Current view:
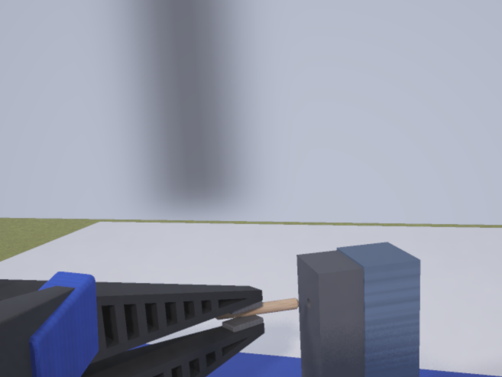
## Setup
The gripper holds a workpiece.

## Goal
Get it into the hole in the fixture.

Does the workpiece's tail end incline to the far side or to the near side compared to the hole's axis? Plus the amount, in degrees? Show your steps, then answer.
If it were straight, the workpiece would be seen about 76° from end-on
It's seen about 76° from end-on
Its tail end leans 76 - 76 = 0°
=> 0 degrees

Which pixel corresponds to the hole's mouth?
(308, 304)

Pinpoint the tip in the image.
(297, 303)

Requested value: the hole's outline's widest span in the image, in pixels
12 px

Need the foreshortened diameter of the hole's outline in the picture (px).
3 px

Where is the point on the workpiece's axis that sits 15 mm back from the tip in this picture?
(262, 308)

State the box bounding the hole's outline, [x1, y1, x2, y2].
[307, 298, 310, 310]

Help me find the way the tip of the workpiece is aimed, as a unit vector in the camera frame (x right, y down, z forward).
[0.95, -0.11, 0.28]

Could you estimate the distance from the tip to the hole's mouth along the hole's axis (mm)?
3.9 mm

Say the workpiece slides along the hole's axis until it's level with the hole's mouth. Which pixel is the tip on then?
(306, 302)

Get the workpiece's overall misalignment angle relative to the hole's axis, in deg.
0 degrees
